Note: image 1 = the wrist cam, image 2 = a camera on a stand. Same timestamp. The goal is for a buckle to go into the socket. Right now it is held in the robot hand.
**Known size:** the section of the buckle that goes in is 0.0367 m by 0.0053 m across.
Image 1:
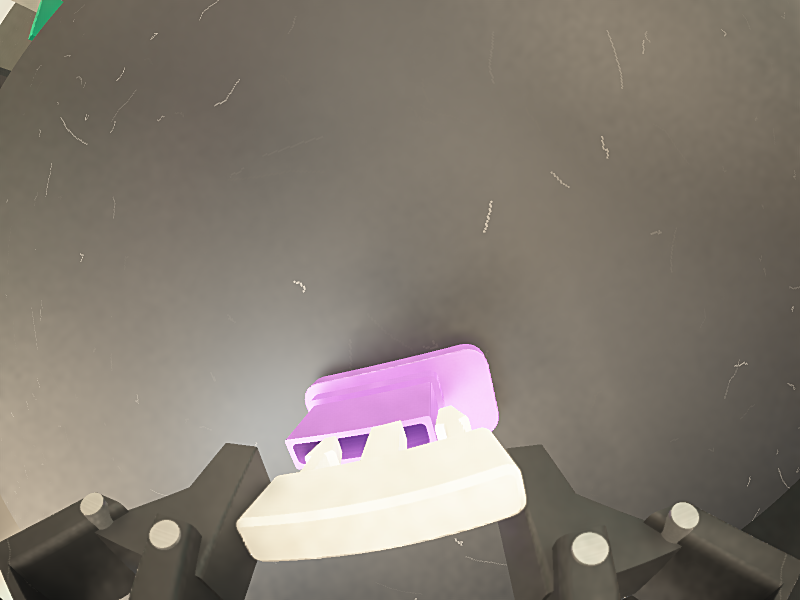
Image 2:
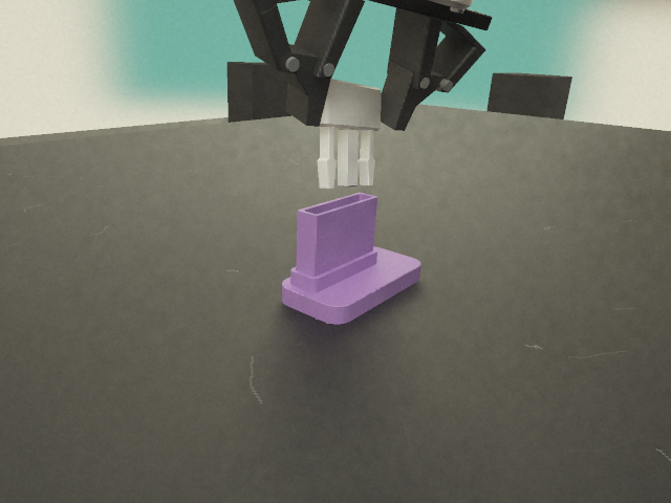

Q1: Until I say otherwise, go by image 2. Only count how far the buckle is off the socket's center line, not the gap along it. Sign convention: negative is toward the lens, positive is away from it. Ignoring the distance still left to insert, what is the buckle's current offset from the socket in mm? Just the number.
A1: 11.3

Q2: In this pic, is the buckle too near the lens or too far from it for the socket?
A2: Too far

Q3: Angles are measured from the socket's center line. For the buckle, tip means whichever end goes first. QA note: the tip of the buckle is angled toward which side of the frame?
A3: Right

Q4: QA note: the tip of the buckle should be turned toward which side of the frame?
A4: Left

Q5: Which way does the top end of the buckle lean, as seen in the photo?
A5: Left

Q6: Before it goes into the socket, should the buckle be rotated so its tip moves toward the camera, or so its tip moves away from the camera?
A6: It should be rotated so its tip moves away from the camera.

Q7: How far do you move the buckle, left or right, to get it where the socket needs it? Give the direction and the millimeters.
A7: 2.7 mm left

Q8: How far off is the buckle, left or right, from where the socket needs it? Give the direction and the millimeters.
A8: 2.7 mm right

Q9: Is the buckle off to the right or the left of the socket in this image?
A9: The right
